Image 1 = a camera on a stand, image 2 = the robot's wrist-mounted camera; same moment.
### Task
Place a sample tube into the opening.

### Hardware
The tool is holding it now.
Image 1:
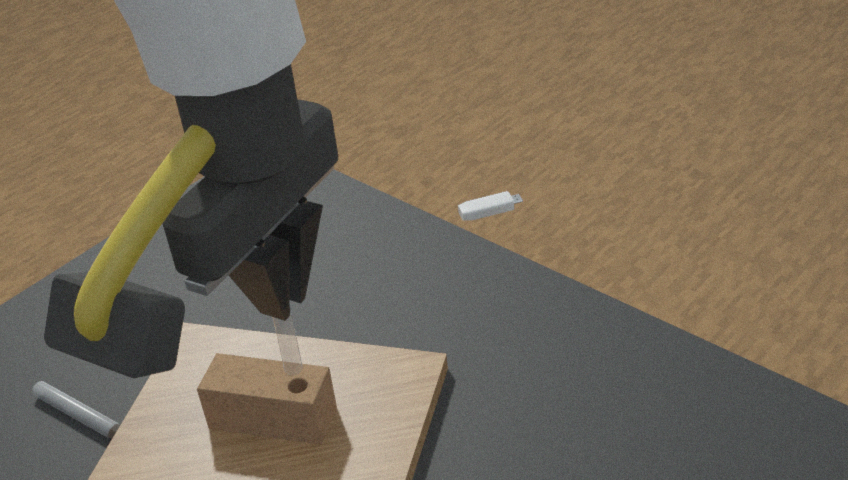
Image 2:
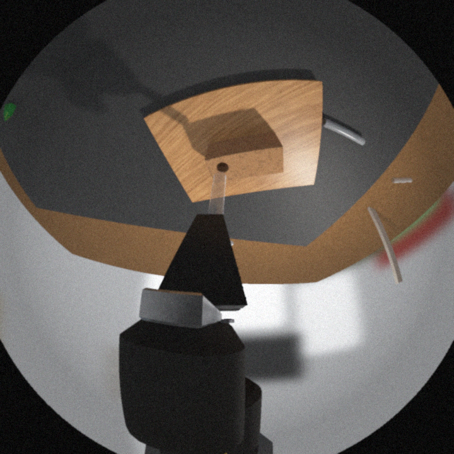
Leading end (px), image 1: [293, 369]
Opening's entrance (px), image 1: [297, 385]
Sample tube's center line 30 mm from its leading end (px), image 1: [284, 327]
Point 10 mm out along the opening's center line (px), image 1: [294, 371]
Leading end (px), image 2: [220, 175]
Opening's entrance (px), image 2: [222, 167]
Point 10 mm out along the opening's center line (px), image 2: [222, 174]
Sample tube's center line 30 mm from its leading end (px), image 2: [216, 203]
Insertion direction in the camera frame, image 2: [0.01, -0.83, 0.56]
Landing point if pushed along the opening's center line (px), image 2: [220, 165]
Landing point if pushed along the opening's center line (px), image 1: [297, 388]
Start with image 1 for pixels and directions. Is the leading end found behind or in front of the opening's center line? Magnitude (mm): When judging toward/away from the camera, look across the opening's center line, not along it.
In front, 2 mm
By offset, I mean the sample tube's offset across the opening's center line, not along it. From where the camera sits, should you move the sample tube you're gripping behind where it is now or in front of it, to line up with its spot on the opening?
Behind
